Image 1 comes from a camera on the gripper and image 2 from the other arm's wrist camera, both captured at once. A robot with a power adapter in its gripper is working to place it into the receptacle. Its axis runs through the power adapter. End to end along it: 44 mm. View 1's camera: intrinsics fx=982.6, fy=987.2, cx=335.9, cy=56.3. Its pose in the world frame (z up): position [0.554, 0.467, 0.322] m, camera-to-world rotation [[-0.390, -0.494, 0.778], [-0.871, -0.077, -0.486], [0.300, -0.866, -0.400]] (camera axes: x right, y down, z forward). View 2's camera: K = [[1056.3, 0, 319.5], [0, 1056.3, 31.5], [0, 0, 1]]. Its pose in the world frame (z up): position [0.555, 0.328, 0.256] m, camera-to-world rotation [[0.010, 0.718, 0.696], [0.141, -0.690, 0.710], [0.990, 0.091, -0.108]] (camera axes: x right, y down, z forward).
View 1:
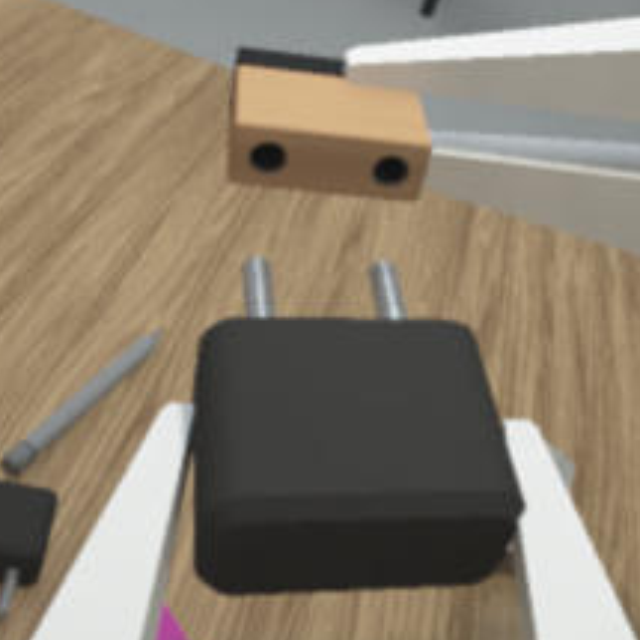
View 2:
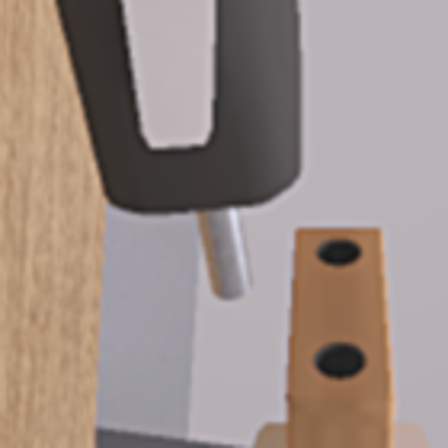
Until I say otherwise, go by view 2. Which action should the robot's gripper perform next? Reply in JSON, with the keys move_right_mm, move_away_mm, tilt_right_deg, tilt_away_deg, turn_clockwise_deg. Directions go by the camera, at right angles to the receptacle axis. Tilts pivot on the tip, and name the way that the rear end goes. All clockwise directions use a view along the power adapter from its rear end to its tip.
{"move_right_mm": 11.4, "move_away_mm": -0.8, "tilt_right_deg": 5, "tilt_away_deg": 4, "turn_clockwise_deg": 2}
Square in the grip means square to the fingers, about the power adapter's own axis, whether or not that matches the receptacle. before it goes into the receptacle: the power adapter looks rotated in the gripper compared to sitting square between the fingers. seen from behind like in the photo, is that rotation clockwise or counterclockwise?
clockwise
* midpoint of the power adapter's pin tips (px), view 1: (319, 266)
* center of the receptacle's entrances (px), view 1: (329, 164)
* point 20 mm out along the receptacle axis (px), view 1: (340, 251)
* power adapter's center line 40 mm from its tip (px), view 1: (358, 523)
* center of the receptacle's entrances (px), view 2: (339, 302)
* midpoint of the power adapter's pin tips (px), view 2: (237, 230)
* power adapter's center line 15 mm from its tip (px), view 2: (217, 119)
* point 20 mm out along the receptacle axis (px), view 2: (338, 154)
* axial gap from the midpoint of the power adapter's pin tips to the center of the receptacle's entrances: 0.0101 m
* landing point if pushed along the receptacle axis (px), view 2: (241, 301)
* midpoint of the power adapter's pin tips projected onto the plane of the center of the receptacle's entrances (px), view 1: (315, 223)
